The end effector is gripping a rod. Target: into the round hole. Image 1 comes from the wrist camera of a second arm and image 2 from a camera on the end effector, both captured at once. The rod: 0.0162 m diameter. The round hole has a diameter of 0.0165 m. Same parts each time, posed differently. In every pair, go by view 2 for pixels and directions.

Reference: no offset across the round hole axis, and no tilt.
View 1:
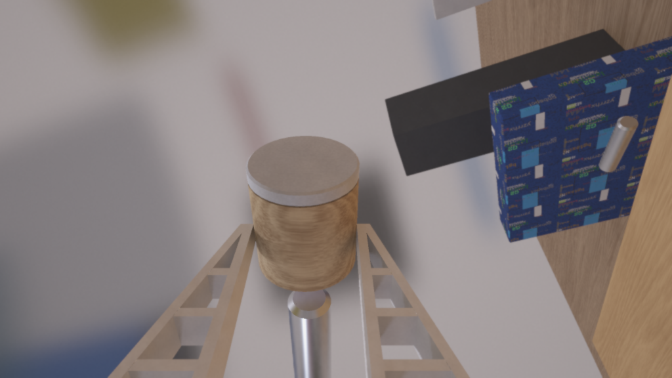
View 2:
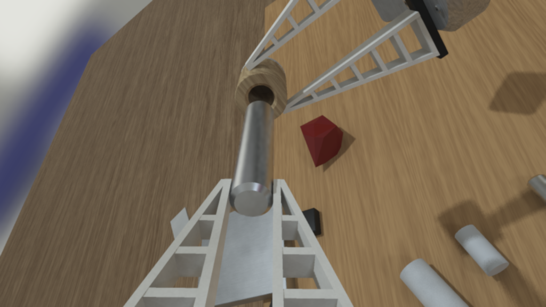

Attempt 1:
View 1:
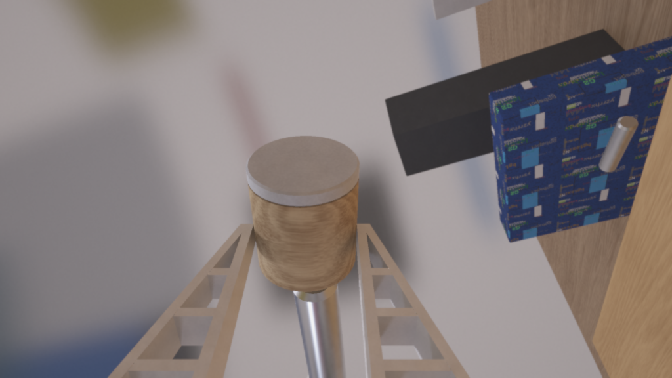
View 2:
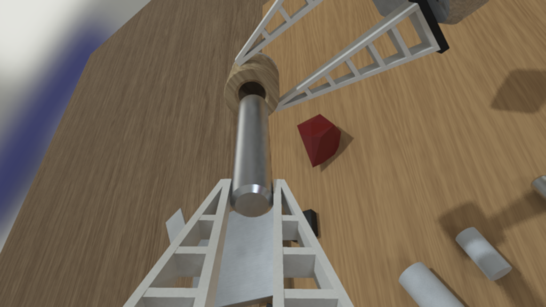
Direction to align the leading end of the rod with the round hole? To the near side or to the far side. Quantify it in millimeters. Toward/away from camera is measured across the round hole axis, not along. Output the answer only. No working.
1.3 mm to the near side

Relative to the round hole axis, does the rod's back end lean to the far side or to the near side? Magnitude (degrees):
3° to the far side
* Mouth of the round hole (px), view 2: (251, 95)
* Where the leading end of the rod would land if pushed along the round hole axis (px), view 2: (254, 98)

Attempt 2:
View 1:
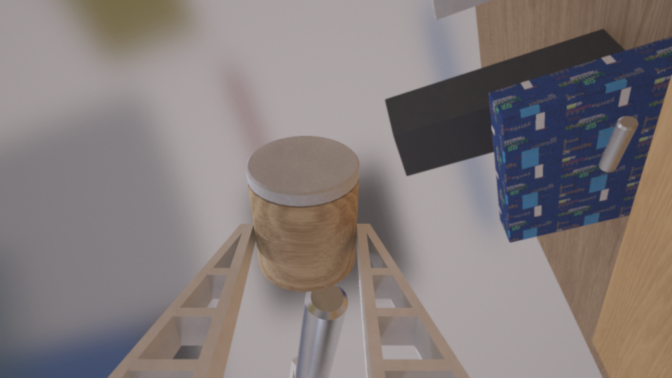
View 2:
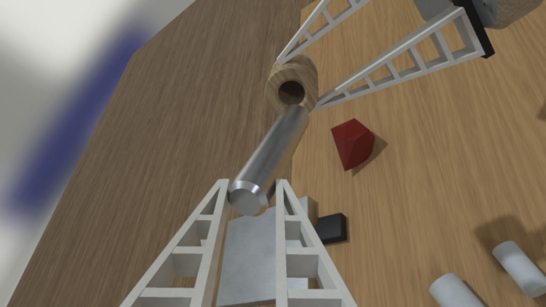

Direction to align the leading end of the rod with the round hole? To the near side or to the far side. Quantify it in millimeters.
4.7 mm to the near side
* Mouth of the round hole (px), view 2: (291, 94)
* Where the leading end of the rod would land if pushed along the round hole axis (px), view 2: (297, 102)

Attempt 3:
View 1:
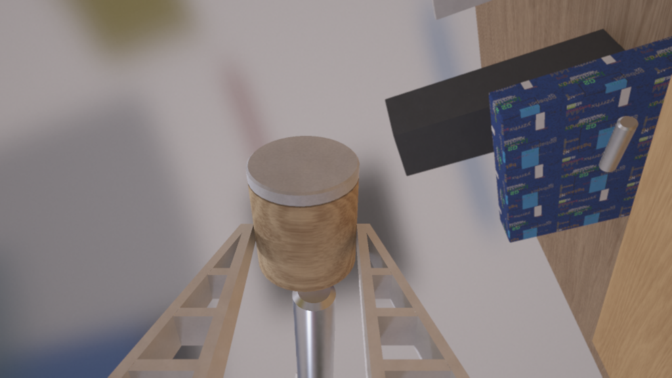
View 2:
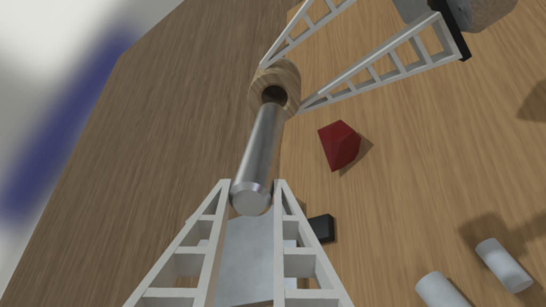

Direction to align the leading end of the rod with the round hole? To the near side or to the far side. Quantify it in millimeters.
2.2 mm to the near side

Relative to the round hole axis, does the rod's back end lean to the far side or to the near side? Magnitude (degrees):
0°
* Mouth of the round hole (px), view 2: (274, 98)
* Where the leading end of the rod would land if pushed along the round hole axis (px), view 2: (274, 102)

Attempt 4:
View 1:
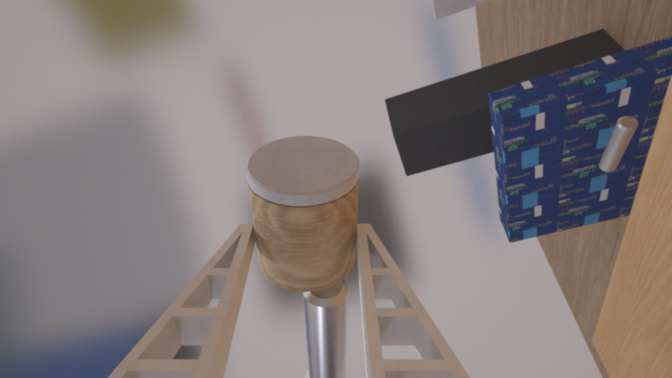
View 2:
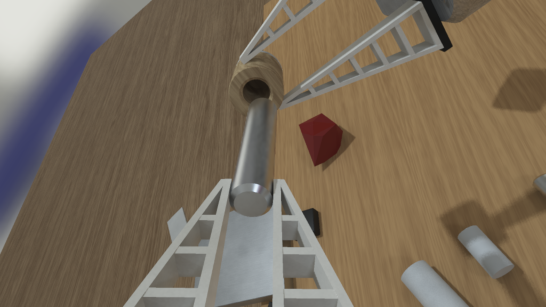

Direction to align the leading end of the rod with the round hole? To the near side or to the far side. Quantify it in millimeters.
3.8 mm to the near side

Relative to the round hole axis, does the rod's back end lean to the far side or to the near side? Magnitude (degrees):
2° to the far side
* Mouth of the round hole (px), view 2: (256, 93)
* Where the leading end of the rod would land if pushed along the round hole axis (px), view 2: (263, 100)
